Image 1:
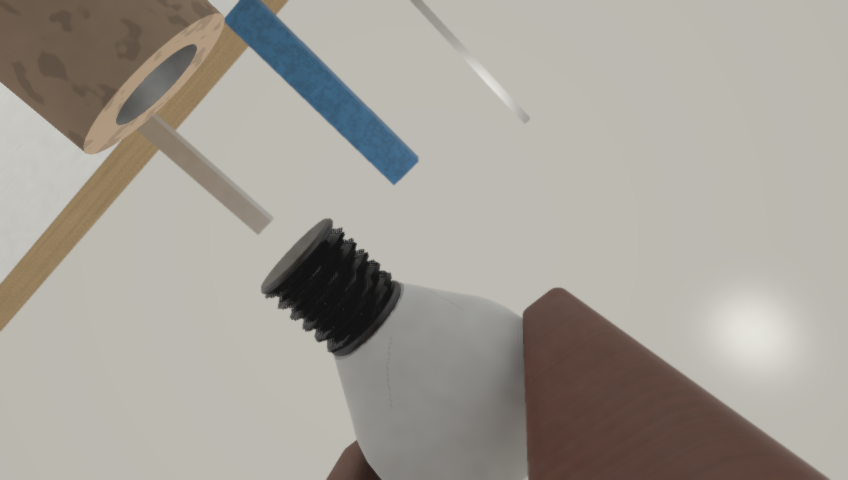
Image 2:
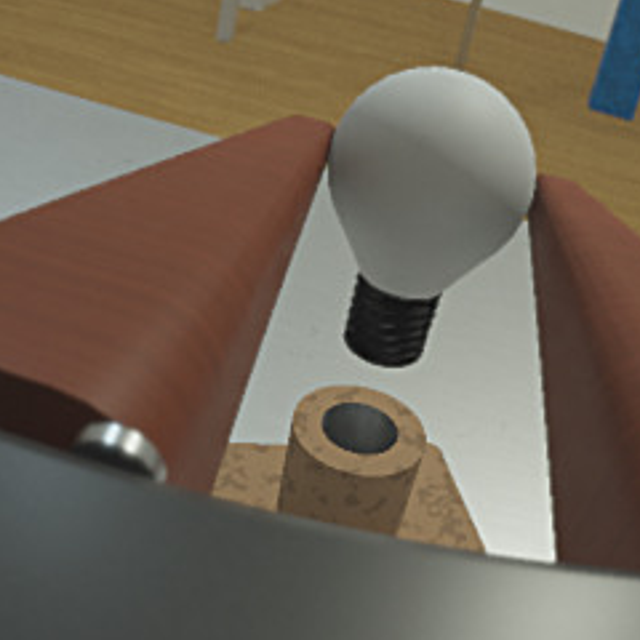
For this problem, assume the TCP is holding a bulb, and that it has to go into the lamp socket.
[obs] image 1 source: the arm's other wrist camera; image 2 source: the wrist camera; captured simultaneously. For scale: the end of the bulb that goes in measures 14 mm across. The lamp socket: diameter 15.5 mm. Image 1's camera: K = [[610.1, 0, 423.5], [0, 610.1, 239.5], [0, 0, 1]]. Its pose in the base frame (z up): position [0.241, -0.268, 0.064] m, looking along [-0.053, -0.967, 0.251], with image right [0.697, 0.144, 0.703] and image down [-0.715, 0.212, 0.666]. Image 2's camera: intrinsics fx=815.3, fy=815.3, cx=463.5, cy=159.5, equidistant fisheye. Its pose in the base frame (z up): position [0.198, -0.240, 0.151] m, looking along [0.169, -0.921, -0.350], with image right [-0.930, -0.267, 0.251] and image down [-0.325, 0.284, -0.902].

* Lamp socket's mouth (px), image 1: [157, 85]
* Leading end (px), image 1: [294, 252]
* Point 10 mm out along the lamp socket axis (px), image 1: [214, 135]
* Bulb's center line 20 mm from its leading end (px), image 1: [398, 346]
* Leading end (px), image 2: [382, 344]
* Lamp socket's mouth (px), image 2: [359, 427]
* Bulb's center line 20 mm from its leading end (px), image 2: [411, 241]
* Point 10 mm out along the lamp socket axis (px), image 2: [369, 389]
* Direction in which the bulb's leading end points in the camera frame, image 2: [-0.27, 0.90, 0.35]
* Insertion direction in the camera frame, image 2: [-0.25, 0.90, 0.35]
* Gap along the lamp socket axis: 28.6 mm
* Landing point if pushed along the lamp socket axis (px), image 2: [351, 465]
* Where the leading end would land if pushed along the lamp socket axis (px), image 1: [117, 98]
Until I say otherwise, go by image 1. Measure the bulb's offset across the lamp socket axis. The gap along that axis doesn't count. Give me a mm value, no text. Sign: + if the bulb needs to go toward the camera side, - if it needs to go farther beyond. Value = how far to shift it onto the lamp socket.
-10.2
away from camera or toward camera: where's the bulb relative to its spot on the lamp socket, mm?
toward camera, 10.2 mm
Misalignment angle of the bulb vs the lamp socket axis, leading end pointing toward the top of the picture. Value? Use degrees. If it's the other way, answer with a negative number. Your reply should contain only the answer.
1
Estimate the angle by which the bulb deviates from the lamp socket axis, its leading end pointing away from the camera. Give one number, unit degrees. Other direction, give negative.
-1
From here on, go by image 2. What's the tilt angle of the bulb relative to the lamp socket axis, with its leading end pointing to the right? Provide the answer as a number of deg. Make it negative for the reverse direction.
-1
